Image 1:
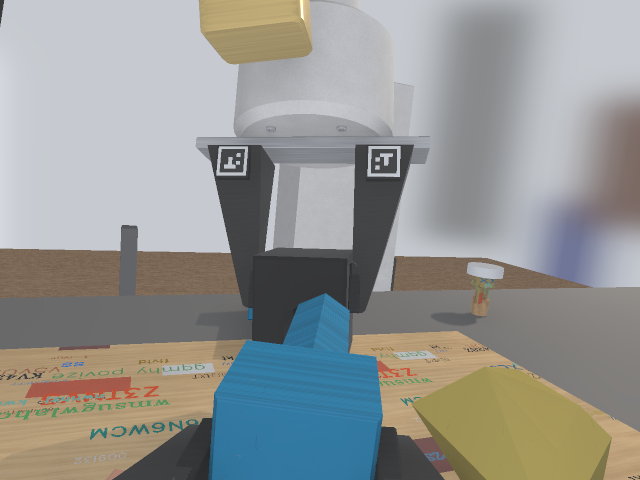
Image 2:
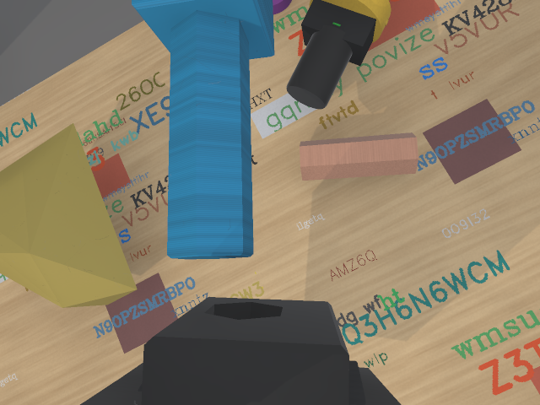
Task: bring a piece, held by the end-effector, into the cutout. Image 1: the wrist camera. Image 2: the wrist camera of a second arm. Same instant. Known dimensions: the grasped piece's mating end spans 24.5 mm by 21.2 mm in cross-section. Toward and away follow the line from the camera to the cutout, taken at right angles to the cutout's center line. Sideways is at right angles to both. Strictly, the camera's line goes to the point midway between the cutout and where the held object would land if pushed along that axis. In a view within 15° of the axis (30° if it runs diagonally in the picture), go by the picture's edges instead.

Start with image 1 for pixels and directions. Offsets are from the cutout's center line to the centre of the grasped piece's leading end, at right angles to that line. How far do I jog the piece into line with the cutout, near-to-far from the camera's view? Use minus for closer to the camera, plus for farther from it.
+10.8 mm
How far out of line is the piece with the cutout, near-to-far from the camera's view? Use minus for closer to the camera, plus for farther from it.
-10.8 mm
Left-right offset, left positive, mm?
-3.8 mm
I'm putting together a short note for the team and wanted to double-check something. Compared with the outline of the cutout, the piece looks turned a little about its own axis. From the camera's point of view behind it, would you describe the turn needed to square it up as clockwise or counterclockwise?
Counterclockwise
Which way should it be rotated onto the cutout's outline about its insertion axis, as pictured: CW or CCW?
CCW
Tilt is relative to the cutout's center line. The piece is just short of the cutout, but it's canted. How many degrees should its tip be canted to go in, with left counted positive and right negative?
-6°
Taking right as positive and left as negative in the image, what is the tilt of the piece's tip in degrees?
-6°
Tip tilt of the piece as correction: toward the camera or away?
As correction, the tip should be tilted 4° away from the camera.
